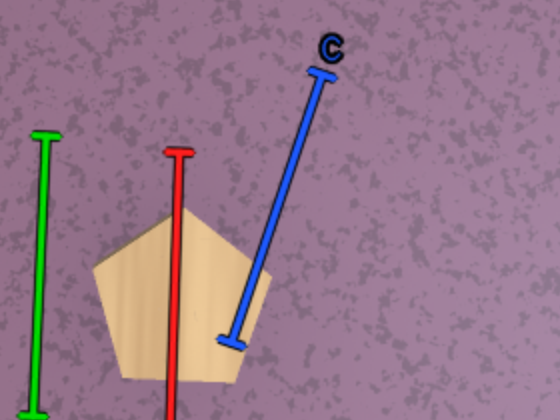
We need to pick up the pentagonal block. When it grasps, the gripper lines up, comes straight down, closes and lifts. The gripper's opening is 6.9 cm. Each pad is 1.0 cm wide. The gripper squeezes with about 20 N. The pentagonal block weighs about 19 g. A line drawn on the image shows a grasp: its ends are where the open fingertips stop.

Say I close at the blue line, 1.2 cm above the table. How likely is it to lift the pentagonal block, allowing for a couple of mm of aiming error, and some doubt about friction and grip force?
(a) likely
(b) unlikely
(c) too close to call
b
